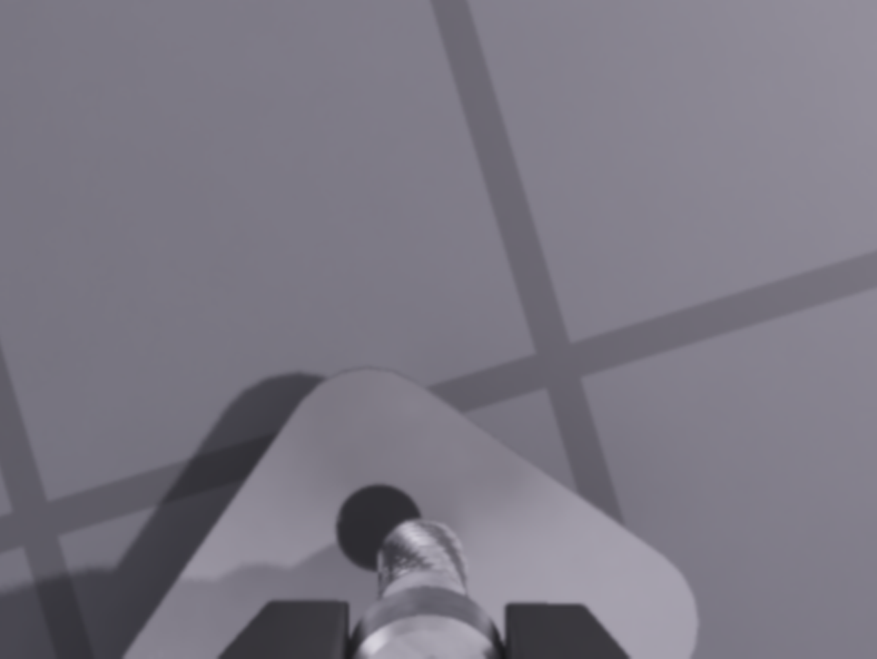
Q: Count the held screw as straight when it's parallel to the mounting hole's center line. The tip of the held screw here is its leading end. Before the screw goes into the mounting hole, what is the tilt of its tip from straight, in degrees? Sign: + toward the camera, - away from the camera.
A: +6°
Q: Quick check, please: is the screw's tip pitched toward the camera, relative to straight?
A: Yes
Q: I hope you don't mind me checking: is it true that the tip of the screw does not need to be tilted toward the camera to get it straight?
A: Yes
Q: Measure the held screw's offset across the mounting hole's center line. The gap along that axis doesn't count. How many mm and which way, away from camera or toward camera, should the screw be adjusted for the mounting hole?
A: 1 mm toward the camera.
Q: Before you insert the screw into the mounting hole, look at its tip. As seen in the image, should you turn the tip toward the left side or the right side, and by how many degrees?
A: The right side, 2 degrees
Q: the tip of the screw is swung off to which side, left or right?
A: left
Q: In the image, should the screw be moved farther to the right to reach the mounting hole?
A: No
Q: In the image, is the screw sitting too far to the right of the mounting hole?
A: Yes
